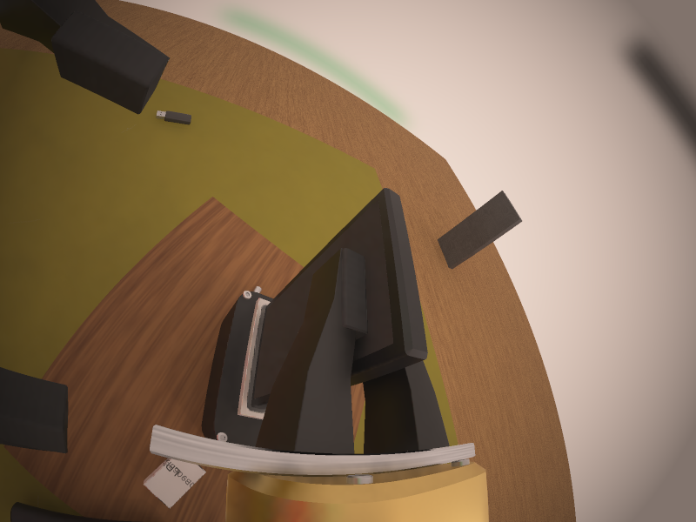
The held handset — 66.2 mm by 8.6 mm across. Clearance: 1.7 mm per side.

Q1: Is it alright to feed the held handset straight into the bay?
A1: Yes. It's lined up and straight, so slide it straight in.
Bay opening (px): (263, 355)
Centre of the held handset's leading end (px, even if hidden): (263, 355)
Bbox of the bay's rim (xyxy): [246, 303, 279, 413]
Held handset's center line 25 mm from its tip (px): (280, 344)
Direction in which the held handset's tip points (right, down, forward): [-0.60, 0.51, 0.62]
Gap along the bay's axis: 0.2 mm
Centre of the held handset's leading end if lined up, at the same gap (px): (263, 355)
